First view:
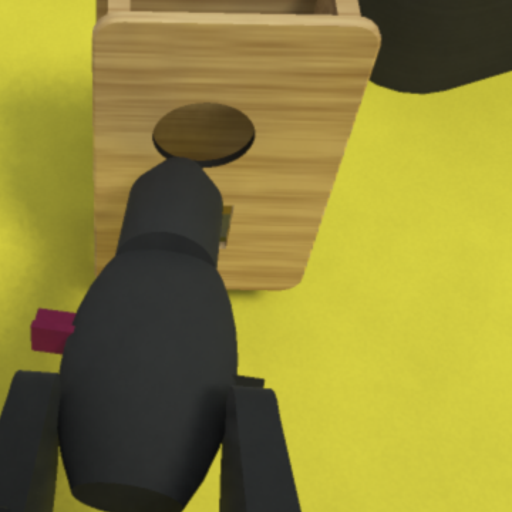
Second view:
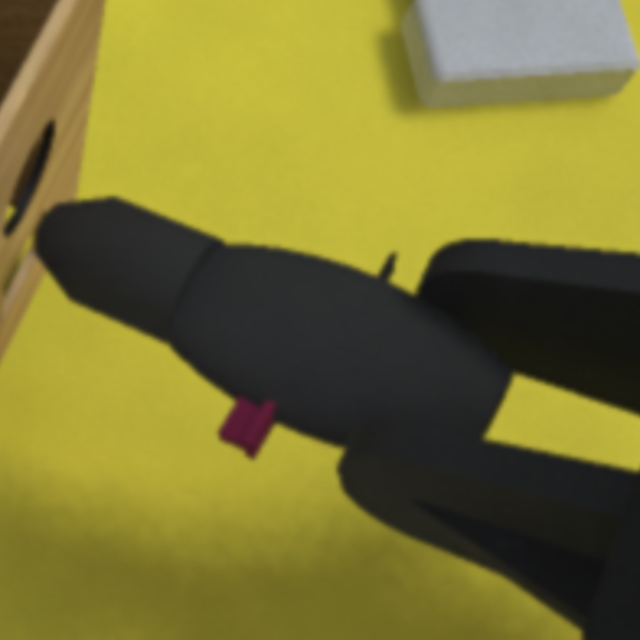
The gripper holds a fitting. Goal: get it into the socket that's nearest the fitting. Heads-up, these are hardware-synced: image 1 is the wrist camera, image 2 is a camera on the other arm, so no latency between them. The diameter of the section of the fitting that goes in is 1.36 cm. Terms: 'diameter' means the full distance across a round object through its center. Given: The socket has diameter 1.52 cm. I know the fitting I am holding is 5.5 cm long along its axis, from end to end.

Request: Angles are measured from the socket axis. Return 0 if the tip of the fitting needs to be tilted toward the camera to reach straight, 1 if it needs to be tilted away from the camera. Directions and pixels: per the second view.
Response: 0
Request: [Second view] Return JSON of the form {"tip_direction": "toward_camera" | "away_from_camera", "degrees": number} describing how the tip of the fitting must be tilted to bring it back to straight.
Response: {"tip_direction": "toward_camera", "degrees": 16.5}
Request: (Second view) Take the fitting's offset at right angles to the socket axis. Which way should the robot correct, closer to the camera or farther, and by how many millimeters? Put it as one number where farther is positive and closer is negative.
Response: -2.1 mm
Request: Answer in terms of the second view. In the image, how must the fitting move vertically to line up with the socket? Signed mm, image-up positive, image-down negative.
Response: +4.8 mm
